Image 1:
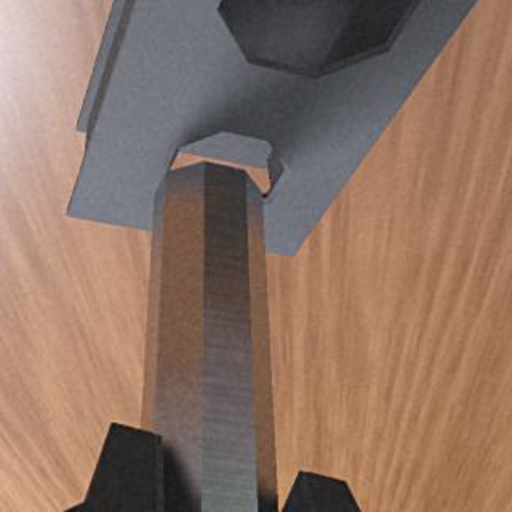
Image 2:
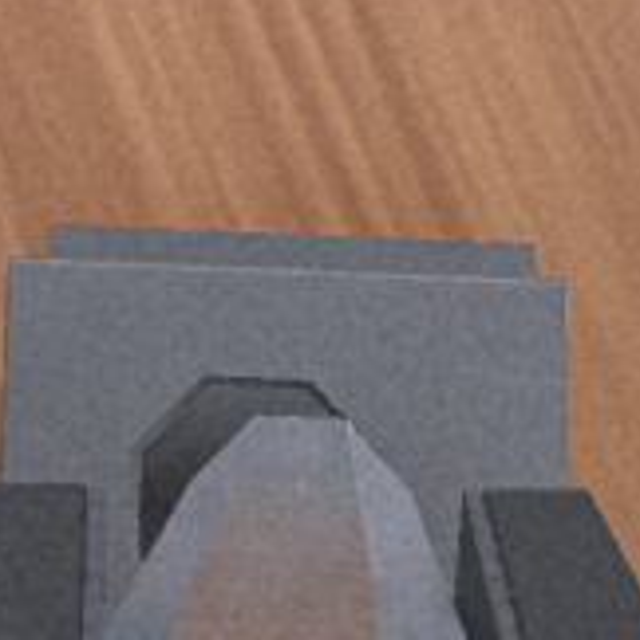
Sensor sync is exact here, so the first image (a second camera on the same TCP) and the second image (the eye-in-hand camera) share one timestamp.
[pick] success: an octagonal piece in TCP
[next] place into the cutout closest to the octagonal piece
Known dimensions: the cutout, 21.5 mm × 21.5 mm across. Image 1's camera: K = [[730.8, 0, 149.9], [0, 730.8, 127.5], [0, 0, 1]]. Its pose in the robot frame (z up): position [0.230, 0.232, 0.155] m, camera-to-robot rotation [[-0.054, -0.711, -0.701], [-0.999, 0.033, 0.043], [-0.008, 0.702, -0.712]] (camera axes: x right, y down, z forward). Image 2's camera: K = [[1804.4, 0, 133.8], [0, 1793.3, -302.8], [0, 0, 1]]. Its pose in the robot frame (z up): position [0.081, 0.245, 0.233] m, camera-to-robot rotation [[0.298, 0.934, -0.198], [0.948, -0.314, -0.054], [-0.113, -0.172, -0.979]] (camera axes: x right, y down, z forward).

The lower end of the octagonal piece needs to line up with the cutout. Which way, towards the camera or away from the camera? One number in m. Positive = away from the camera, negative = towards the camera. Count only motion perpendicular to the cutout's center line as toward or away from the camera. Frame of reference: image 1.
0.0017
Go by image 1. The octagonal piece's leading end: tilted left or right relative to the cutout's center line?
right
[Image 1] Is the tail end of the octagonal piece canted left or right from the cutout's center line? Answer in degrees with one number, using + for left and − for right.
3
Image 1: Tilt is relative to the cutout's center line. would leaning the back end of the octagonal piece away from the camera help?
no
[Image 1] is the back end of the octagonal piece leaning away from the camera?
yes
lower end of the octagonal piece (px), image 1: (207, 188)
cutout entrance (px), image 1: (225, 177)
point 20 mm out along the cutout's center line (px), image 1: (233, 261)
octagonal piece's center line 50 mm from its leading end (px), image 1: (206, 467)
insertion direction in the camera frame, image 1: [0.01, -0.70, 0.71]
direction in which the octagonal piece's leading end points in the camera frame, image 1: [0.05, -0.78, 0.62]
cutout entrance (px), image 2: (256, 513)
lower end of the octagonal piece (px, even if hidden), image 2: (300, 531)
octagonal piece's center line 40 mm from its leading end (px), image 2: (293, 618)
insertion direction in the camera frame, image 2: [0.11, 0.17, 0.98]
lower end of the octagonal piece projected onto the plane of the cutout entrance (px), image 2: (301, 518)
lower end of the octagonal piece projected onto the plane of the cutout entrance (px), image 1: (206, 172)
